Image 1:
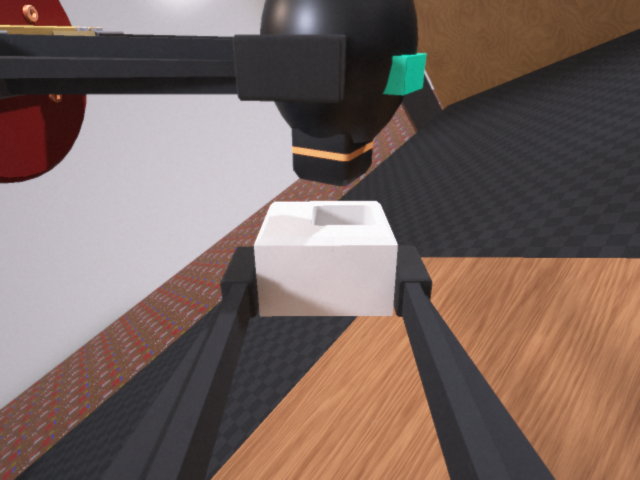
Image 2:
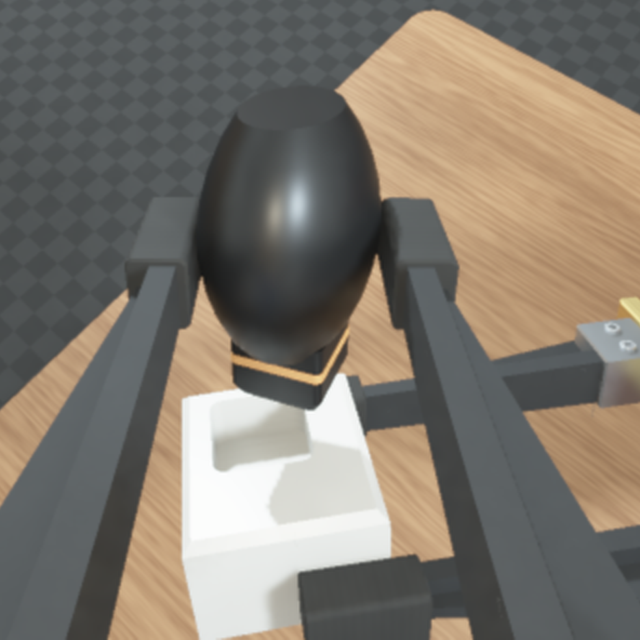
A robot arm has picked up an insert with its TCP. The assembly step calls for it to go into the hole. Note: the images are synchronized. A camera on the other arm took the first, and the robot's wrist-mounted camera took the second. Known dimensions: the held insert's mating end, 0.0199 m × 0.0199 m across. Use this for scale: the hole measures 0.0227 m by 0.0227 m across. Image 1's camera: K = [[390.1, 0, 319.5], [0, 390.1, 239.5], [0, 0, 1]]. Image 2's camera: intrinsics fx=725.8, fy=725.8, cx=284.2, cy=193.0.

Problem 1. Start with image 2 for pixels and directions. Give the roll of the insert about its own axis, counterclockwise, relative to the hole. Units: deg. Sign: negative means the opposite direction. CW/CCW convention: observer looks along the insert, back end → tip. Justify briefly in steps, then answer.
Across its tip, its midline runs from [255, 367] to [328, 386]
Matched to the hole, that would run from [252, 380] to [330, 373]
So it's rolled about 29° clockwise
Answer: -29
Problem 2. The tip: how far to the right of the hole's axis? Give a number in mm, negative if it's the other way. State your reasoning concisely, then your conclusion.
Tip at [291, 377], hole at [259, 428]
Gap along the axis ≈ 16.8 mm
Pushed straight in, it lands at [297, 434]
Its miss has a component of 37.1 px right
Scale that way ≈ 4.38 px/mm
Offset = 37.1 / 4.38 = 8.5 mm
Answer: 8.5
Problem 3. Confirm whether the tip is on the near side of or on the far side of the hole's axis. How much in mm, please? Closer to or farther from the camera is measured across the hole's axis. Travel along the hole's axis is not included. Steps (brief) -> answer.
Image 2: tip at [291, 377], hole at [259, 428]
Image 1: tip at [332, 174], hole at [342, 214]
Let g be the gap along the axis, d the offset away from image 2's camera, and s the offset to the right in image 2
s ≈ 8.5 mm
In image 2 it looks 9.5 mm out along the axis: 0.72 g + 0.69 d - 0.02 s = 9.5
In image 1 it looks -3.3 mm across the axis (right is positive): 1.0 d + 0.02 s = -3.3
Solving: g = 16.8 mm, d = -3.5 mm
Answer: near side, 3.5 mm
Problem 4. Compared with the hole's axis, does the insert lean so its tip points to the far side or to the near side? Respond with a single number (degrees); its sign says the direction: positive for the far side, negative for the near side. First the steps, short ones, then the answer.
Tip at [291, 377]
50 mm back along its center line: [292, 163]
If it were straight, that would be at [269, 167]
The difference has a component of 1.6 px to the far side
At about 2.21 px/mm, that's 1.6 / 2.21 = 0.7 mm
Its back end leans asin(0.7 / 50) = 1° that way, so its tip points to the near side
Answer: -1
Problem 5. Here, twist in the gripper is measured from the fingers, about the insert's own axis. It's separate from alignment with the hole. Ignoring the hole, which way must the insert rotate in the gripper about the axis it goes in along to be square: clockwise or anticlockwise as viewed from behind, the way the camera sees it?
anticlockwise
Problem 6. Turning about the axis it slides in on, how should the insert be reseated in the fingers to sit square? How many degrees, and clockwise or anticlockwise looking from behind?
21 degrees anticlockwise
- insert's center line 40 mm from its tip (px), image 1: [335, 38]
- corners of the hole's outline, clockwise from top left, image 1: [312, 205], [370, 204], [377, 225], [310, 225]
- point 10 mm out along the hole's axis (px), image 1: [342, 188]
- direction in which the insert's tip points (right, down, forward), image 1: [0.00, 0.88, 0.47]
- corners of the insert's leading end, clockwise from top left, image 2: [270, 345], [341, 363], [315, 412], [238, 391]
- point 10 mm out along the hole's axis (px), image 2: [254, 395]
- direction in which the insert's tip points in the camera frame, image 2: [0.00, 0.91, 0.42]
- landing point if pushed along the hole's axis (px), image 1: [332, 222]
